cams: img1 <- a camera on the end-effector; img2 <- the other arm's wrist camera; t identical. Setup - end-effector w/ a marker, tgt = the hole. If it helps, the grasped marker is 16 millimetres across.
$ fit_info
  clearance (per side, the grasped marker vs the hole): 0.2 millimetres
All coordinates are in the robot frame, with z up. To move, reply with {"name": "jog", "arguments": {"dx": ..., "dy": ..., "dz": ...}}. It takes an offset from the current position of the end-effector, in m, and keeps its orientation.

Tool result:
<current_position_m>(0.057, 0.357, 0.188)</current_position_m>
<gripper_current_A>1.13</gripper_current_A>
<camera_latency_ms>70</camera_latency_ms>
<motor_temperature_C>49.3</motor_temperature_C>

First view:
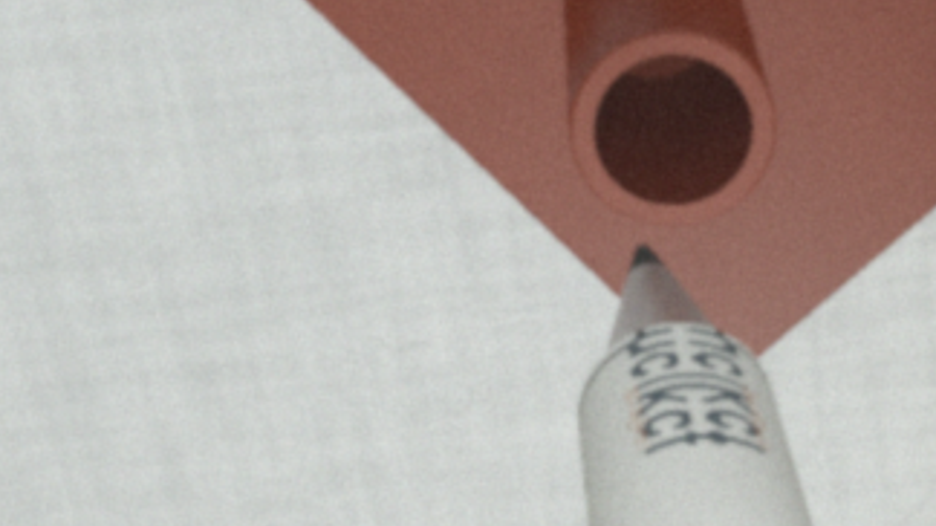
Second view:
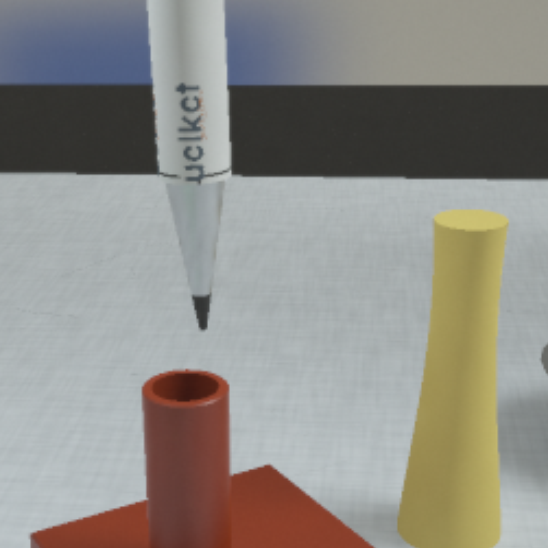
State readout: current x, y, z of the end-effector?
(0.057, 0.357, 0.188)

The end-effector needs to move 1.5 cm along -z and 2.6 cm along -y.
{"name": "jog", "arguments": {"dx": 0.000, "dy": -0.026, "dz": -0.015}}
